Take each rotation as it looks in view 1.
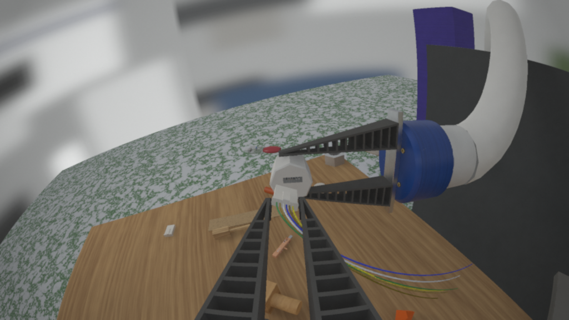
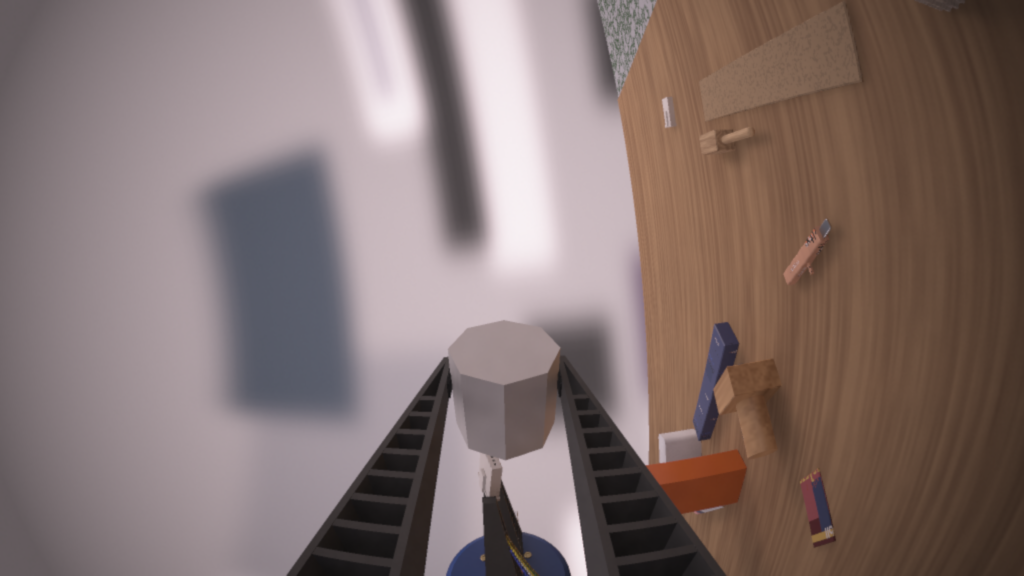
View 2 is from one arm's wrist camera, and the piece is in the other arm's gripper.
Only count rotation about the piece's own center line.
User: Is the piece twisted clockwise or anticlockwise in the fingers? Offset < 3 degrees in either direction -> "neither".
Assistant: Clockwise
